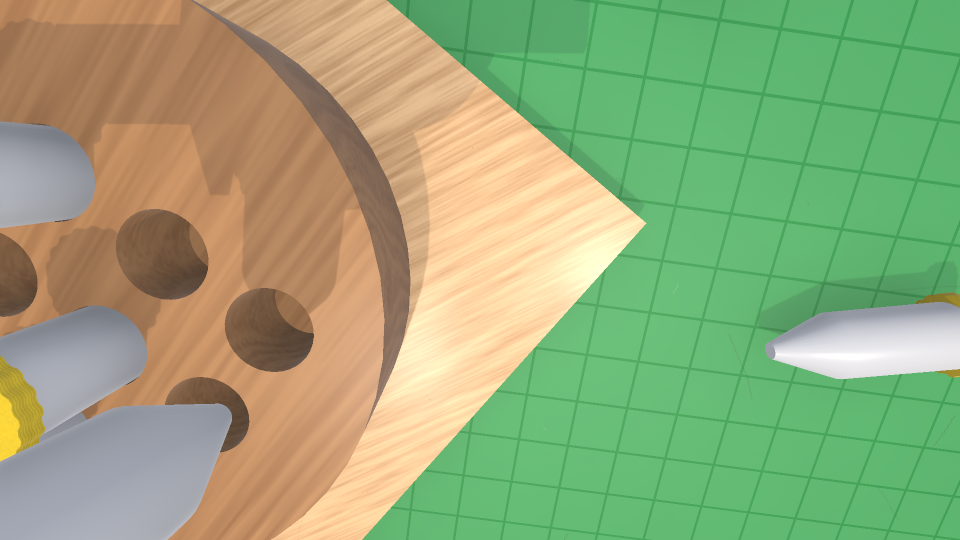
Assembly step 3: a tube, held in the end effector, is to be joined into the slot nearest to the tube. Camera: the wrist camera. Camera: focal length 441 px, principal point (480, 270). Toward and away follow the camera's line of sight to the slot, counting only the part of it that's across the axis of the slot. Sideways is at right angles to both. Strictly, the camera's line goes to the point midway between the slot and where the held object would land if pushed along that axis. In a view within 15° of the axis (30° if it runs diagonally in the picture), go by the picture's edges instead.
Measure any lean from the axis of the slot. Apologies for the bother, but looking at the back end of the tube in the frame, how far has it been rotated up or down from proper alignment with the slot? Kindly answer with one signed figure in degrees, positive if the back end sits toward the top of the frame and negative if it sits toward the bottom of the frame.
+7°

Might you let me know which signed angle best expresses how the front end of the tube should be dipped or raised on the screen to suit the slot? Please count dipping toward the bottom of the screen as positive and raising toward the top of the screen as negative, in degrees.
-7°

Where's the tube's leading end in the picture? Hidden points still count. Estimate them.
(219, 416)

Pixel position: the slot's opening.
(269, 330)

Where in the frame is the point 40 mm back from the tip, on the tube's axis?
(65, 521)

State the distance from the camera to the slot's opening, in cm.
15.8 cm

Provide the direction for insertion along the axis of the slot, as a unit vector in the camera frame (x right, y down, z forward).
[0.02, -0.23, 0.97]

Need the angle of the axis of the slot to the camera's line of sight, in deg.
33 degrees

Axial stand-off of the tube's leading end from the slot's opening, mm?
31.2 mm

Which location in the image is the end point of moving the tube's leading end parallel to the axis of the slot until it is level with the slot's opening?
(275, 363)

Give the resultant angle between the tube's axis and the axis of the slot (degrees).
7 degrees
